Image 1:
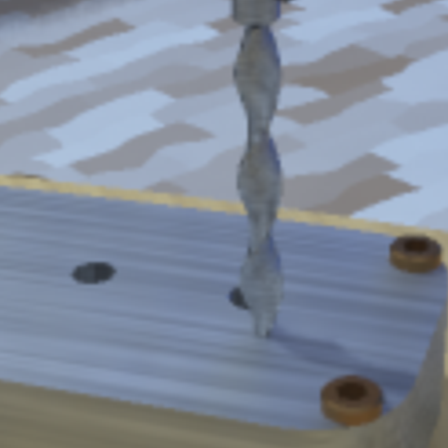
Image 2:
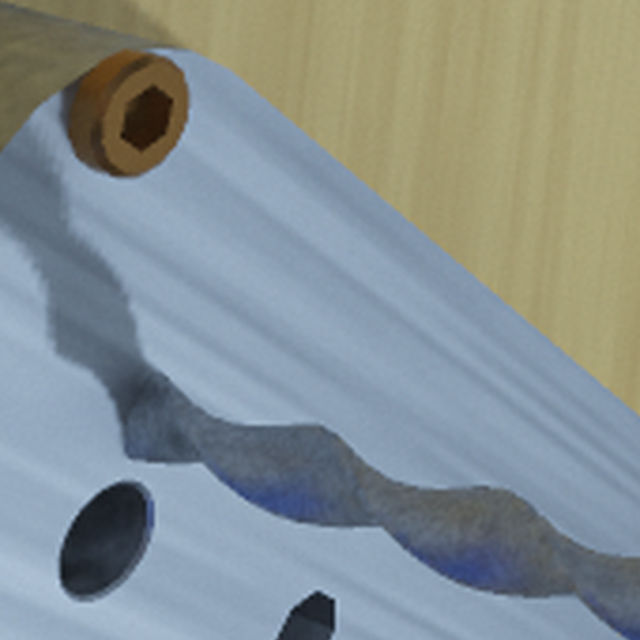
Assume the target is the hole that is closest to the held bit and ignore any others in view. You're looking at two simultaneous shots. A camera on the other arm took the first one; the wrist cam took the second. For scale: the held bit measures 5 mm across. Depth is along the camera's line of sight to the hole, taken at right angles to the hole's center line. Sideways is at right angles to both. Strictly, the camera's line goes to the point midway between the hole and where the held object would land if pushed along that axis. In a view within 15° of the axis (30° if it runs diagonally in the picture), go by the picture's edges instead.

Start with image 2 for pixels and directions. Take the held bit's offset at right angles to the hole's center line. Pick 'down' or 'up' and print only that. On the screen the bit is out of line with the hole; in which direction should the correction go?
down

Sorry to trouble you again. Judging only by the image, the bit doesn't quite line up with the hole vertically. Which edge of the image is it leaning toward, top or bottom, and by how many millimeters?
Top, 6.6 mm
